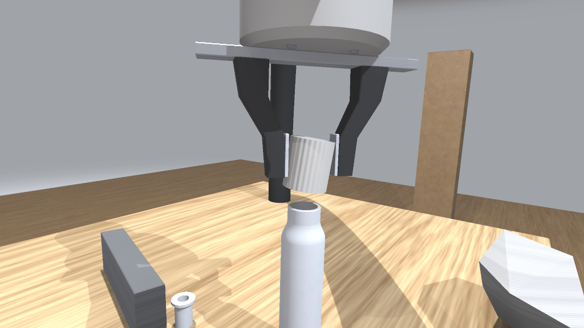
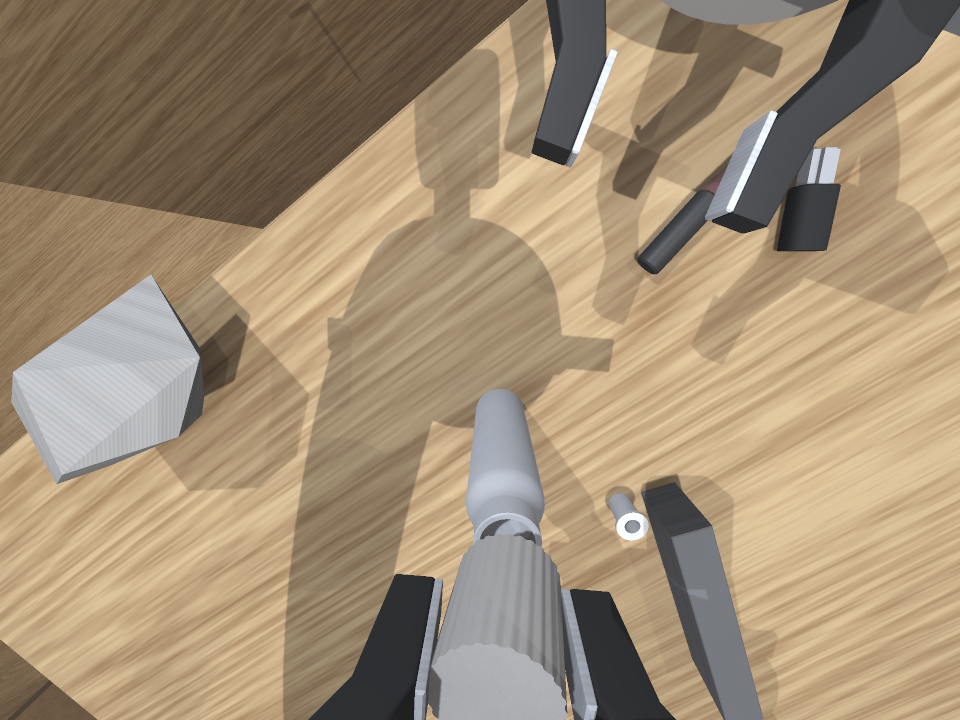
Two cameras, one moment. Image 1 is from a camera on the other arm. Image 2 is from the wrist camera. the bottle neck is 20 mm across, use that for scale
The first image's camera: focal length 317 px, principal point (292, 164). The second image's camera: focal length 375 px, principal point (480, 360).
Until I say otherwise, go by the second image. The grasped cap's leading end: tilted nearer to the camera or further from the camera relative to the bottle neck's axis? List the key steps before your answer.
Leading end at (508, 578)
20 mm back along its center line: (500, 651)
If it were straight, that would be at (513, 654)
The difference has a component of 2.0 px nearer to the camera
At about 3.75 px/mm, that's 2.0 / 3.75 = 0.5 mm
Its tail end leans asin(0.5 / 20) = 1° that way, so its leading end points further from the camera
Answer: further
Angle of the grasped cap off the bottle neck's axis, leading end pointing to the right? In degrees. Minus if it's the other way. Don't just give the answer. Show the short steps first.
Leading end at (508, 578)
20 mm back along its center line: (500, 651)
If it were straight, that would be at (513, 654)
The difference has a component of 12.8 px to the left
At about 4.74 px/mm, that's 12.8 / 4.74 = 2.7 mm
Its tail end leans asin(2.7 / 20) = 8° that way, so its leading end points to the right
Answer: 8
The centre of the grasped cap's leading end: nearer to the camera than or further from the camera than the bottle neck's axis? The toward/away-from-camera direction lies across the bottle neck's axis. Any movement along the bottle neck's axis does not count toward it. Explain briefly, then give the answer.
The second image: leading end at (508, 578), bottle neck at (507, 543)
The first image: leading end at (304, 187), bottle neck at (304, 205)
Let g be the gap along the axis, d the offset away from the second image's camera, and s the offset to the right in the second image
s ≈ -0.2 mm
In the second image it looks 8.2 mm out along the axis: 0.64 g + 0.77 d = 8.2
In the first image it looks 11.0 mm out along the axis: 0.96 g + 0.27 d - 0.13 s = 11.0
Solving: g = 11.0 mm, d = 1.5 mm
Answer: further
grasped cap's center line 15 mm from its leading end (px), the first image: (308, 163)
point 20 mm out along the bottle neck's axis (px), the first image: (305, 173)
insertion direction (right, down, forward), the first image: [-0.03, 0.99, 0.17]
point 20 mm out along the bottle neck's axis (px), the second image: (511, 603)
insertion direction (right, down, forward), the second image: [0.03, -0.23, 0.97]
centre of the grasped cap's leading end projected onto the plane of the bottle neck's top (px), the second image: (507, 548)
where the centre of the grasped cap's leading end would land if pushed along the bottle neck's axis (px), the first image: (303, 205)
